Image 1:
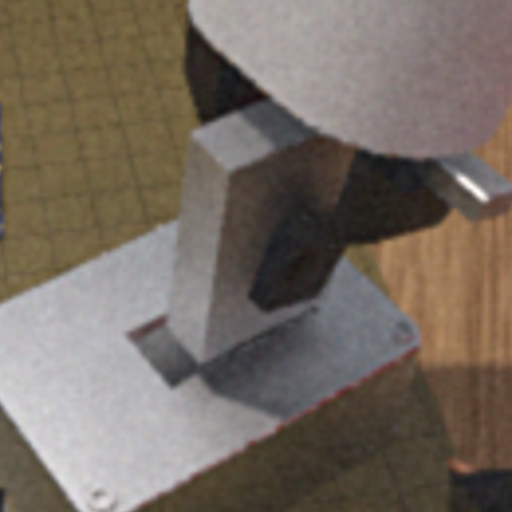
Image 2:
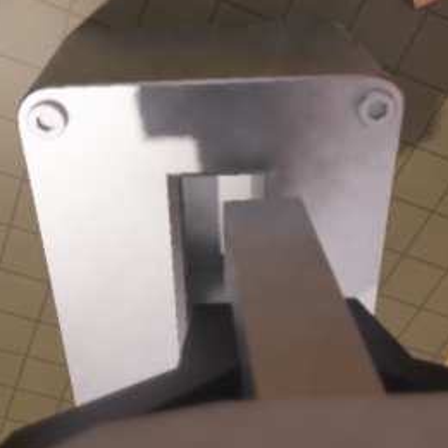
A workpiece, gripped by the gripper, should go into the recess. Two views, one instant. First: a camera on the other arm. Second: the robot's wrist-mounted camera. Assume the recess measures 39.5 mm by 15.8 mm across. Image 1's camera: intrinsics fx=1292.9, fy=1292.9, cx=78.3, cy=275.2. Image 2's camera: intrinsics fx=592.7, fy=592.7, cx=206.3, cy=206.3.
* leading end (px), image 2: [260, 286]
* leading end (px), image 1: [247, 313]
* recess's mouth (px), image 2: [223, 270]
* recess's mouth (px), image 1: [222, 321]
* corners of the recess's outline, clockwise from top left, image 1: [135, 335], [267, 267], [308, 308], [173, 380]
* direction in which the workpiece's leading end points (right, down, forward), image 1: [-0.02, 0.66, 0.75]
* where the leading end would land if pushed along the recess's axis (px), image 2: [255, 260]
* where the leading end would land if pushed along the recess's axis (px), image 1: [245, 335]
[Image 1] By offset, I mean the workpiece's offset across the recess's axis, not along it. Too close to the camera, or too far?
Too close.
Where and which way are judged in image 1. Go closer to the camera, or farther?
Farther.
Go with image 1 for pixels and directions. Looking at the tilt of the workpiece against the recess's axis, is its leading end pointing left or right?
left
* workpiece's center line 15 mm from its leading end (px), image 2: [273, 342]
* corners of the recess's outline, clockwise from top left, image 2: [177, 182], [265, 179], [261, 343], [187, 346]
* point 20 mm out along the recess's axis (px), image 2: [229, 341]
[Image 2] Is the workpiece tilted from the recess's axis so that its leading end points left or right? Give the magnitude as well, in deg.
2° left
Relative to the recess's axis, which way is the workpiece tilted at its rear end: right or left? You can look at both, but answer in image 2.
right
